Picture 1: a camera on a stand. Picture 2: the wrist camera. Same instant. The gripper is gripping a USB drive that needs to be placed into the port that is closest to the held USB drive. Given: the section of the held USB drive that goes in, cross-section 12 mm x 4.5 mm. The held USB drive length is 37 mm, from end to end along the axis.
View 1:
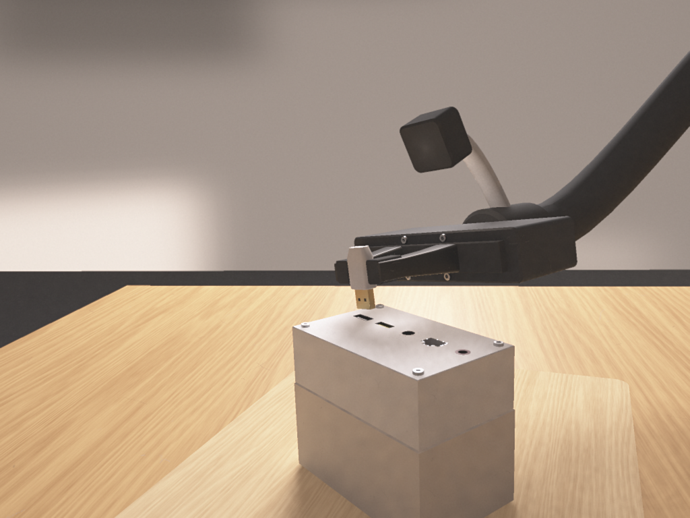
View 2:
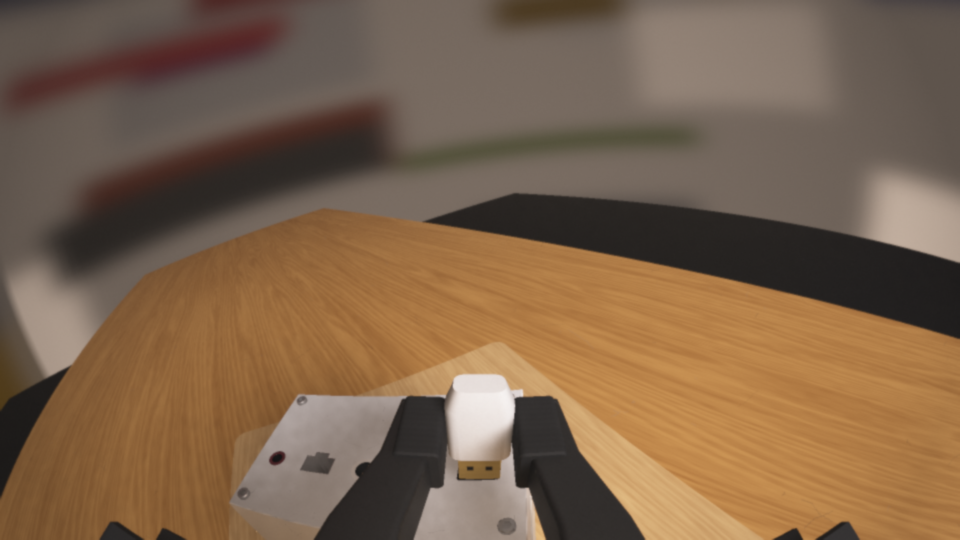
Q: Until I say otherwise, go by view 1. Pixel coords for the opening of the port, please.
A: (363, 317)
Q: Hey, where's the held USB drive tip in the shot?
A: (366, 308)
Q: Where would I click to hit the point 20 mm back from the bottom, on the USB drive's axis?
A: (362, 274)
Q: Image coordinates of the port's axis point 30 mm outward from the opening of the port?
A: (361, 267)
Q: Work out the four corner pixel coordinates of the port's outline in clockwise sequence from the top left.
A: (353, 316), (360, 314), (373, 318), (366, 320)
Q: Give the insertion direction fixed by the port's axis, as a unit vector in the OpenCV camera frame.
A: [0.04, 0.98, 0.19]
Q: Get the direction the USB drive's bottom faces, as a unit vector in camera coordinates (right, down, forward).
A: [0.12, 0.99, 0.07]
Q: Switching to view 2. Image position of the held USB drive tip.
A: (479, 473)
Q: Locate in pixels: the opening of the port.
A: (478, 472)
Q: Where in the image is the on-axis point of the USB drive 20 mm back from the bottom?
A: (479, 430)
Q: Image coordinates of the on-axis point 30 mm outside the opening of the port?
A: (461, 407)
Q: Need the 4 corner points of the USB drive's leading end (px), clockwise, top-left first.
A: (459, 467), (499, 467), (500, 479), (459, 479)
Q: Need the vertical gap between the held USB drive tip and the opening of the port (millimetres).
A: 4.4
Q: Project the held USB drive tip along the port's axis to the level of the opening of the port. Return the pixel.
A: (481, 481)
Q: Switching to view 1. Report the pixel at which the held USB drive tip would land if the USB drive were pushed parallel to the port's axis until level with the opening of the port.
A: (366, 315)
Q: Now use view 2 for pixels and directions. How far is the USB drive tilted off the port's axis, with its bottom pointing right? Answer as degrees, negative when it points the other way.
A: -8
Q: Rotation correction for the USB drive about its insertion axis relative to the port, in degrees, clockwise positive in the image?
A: +4
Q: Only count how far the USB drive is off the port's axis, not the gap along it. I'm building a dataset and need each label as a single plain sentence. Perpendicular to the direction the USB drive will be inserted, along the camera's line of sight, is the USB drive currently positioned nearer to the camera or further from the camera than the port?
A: It is positioned nearer to the camera.
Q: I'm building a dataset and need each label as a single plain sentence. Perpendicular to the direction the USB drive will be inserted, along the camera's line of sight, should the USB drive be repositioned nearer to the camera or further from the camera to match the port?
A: It should be repositioned further from the camera.
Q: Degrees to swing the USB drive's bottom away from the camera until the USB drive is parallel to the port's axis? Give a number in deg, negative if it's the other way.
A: -2
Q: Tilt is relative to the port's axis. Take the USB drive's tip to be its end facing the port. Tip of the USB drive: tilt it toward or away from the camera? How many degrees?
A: Toward, 2°
